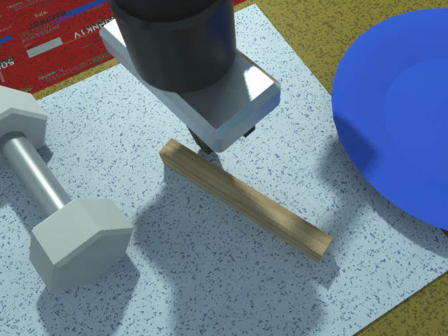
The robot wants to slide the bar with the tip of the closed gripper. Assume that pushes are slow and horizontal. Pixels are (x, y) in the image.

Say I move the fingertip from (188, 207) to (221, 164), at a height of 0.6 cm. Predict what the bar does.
It slides, and turns clockwise by about 25° (seen from above).
